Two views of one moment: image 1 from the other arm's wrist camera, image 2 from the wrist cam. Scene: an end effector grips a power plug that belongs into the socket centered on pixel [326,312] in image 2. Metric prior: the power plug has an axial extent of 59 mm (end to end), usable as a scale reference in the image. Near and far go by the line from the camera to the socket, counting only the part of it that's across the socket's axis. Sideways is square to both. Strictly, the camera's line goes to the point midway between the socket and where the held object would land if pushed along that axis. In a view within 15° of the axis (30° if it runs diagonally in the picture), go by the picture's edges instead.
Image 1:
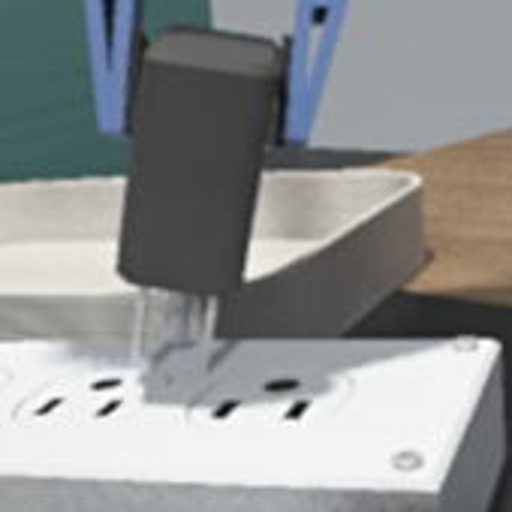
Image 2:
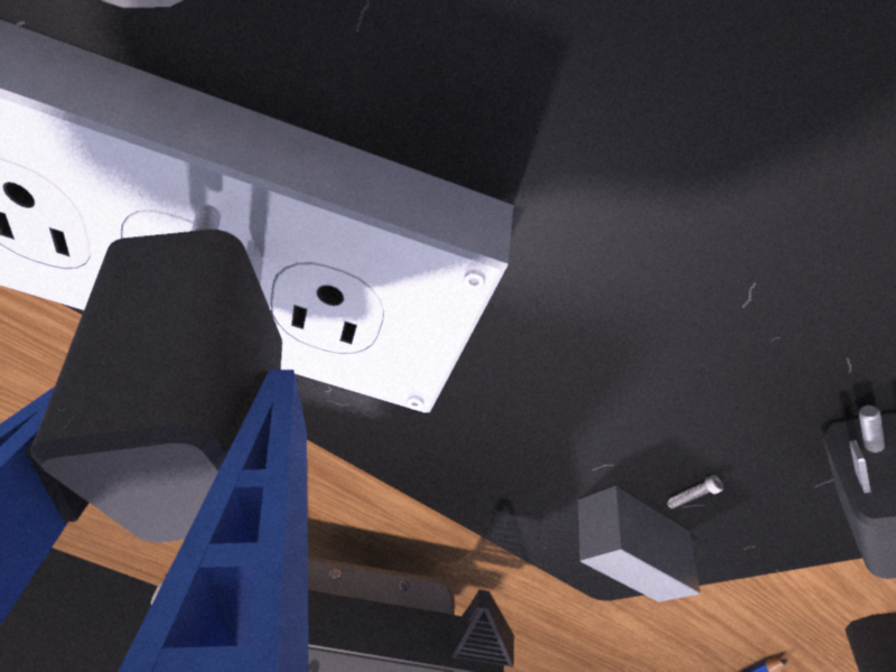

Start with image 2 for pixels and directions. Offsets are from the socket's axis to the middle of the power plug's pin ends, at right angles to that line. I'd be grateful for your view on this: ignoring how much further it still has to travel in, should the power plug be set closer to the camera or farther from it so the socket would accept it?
farther

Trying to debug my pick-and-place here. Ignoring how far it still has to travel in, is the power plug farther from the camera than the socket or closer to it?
Closer

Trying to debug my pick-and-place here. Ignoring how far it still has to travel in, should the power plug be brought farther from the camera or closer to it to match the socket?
Farther

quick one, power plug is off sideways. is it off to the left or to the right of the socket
to the left

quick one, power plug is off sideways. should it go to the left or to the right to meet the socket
to the right

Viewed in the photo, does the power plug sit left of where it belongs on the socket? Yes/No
Yes

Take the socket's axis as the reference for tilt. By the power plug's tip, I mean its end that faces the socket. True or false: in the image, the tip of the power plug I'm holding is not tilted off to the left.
False

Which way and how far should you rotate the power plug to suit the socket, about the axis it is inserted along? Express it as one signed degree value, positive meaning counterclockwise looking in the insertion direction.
-18.8°

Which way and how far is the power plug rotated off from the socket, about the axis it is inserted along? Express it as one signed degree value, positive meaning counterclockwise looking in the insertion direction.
+18.8°
